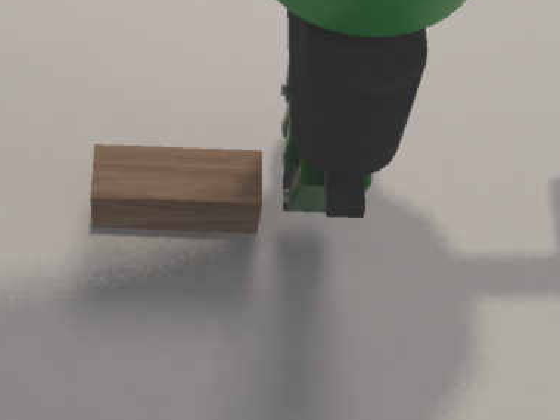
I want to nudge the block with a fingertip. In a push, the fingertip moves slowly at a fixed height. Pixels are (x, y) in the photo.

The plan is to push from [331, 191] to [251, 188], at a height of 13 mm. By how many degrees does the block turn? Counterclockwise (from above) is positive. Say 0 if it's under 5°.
0

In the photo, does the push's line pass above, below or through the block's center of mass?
Through it

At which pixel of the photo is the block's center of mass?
[176, 189]
